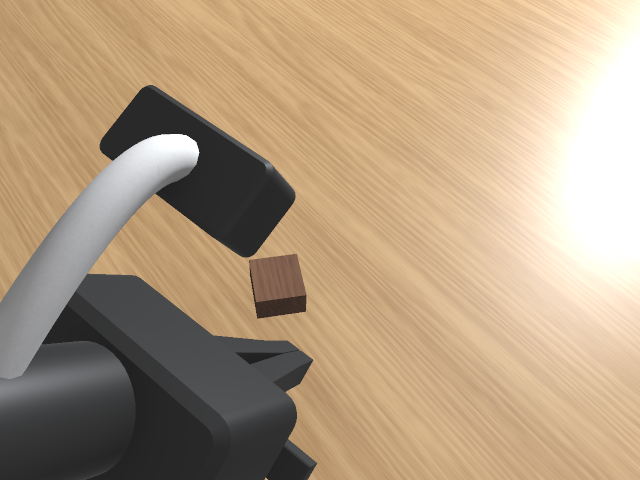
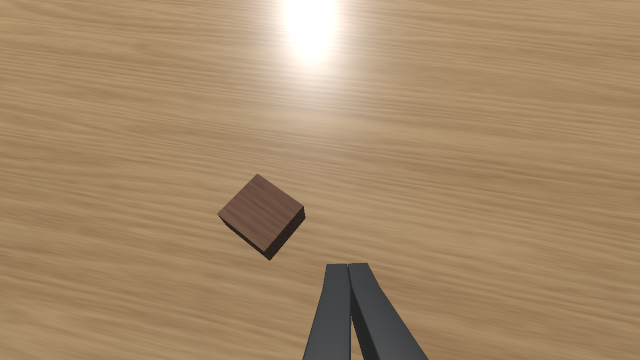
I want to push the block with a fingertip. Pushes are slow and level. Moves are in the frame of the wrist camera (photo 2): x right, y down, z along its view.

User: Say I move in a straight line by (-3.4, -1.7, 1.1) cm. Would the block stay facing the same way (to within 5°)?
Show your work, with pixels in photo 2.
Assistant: The push goes from (347, 278) to (272, 234).
In photo 2, it goes mostly left.
The center of mass is at (263, 216).
The push's line passes below the center of mass.
Pushing left, below the center of mass, turns it clockwise.
Answer: No

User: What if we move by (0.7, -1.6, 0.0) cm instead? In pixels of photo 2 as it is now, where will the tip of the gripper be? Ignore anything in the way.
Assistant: (363, 242)

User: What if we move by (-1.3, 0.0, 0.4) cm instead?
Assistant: (317, 275)
